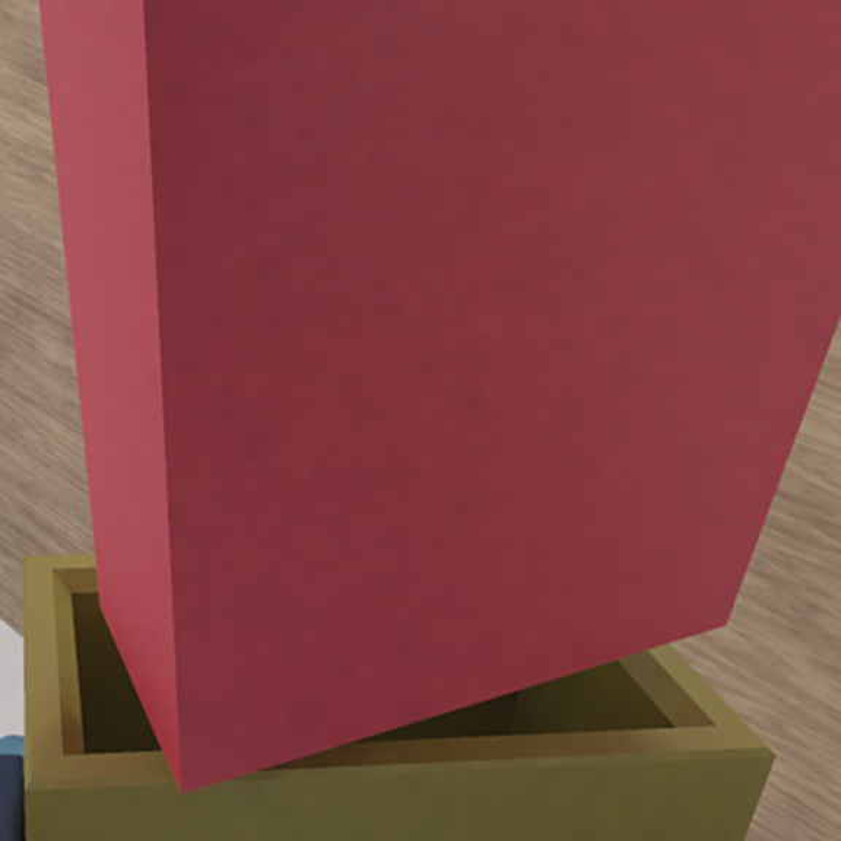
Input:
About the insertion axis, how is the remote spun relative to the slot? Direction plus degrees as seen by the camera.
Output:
CCW 12.1°
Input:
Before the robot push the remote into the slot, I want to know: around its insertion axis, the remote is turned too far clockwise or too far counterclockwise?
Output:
Too far counterclockwise
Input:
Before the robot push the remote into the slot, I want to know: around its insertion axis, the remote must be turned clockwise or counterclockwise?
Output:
Clockwise
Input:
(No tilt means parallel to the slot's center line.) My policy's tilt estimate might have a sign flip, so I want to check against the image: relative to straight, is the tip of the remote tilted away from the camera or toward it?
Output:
The tip is tilted away from the camera.
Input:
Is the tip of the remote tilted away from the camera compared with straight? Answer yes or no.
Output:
yes
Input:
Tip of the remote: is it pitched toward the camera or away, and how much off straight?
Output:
Away, 9.7°
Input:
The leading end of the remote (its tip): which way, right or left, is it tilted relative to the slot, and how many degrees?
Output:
Right, 1.8°
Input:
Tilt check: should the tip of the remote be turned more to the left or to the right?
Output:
left
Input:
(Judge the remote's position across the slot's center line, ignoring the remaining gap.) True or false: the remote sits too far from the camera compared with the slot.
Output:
False
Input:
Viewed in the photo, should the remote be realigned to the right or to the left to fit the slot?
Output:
Left
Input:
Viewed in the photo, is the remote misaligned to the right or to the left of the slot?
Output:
Right
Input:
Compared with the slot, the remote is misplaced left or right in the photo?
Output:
Right
